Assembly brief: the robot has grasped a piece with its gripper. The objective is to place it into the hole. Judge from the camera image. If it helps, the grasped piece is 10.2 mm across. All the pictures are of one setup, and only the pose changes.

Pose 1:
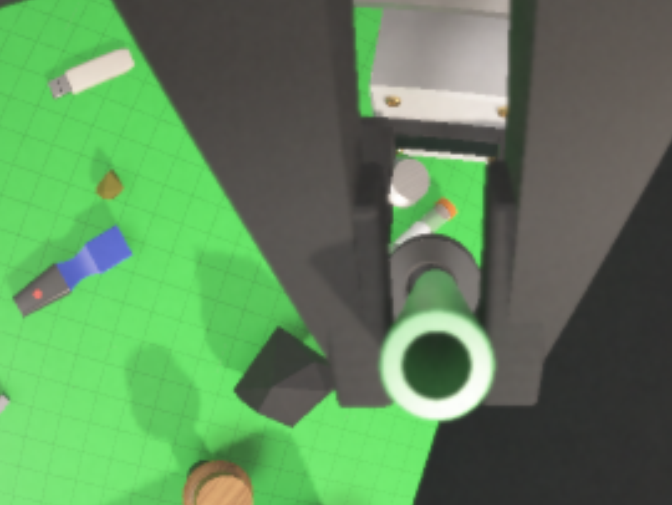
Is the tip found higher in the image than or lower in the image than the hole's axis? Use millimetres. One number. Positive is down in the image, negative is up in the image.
0.0
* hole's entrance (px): (430, 288)
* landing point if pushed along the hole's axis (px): (436, 288)

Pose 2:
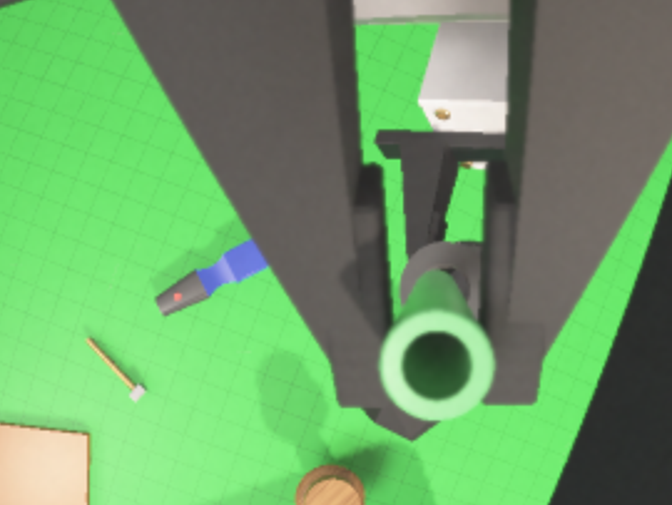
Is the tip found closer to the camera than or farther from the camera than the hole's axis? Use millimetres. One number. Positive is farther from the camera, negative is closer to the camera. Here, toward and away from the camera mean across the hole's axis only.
-1.7
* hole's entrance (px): (444, 290)
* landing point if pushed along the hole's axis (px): (450, 289)

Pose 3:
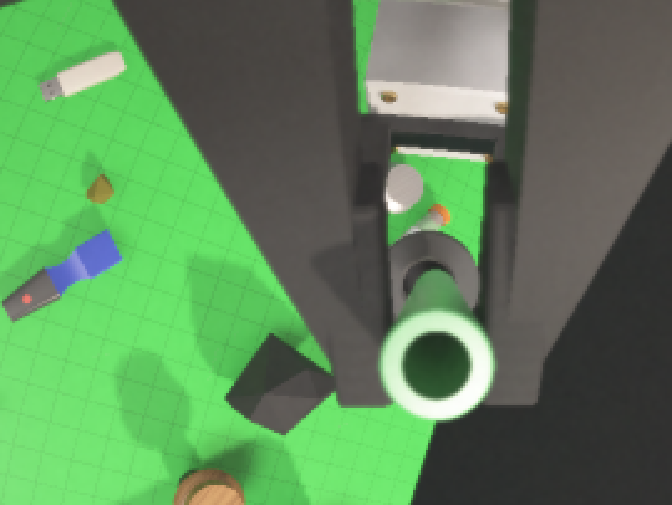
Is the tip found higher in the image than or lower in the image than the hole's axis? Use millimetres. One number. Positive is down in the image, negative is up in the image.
1.2
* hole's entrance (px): (427, 285)
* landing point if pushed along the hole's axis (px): (435, 290)

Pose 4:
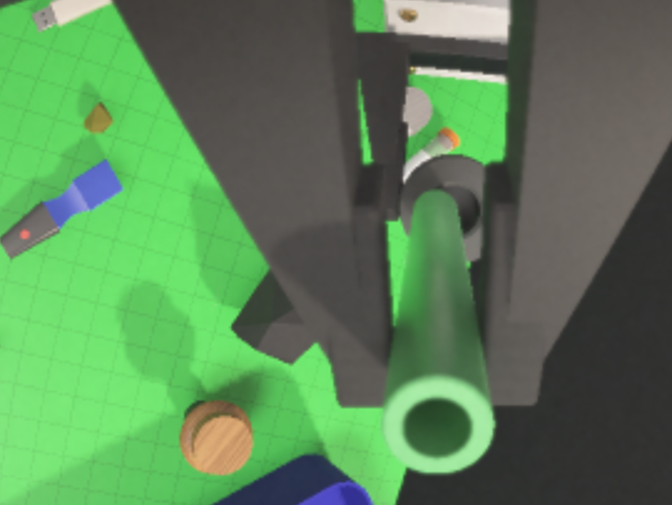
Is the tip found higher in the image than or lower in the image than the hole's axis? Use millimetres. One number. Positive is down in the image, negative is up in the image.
0.1
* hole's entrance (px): (454, 211)
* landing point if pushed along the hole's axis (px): (435, 211)

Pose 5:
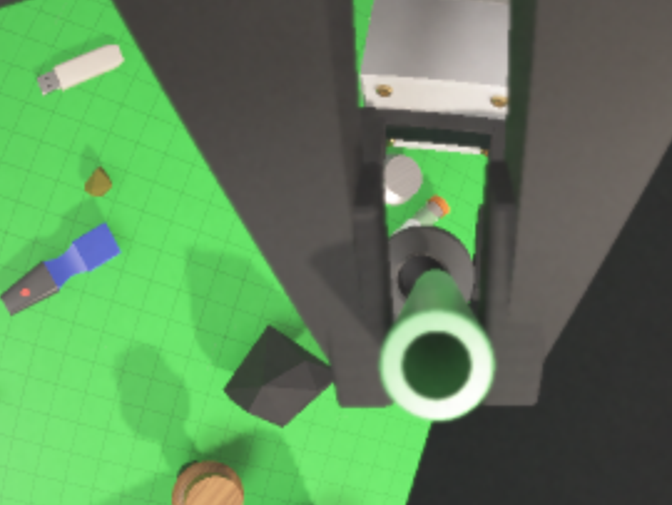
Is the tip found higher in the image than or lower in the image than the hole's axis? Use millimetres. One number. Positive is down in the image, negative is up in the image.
2.4
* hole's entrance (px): (421, 280)
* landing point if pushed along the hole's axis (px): (435, 289)
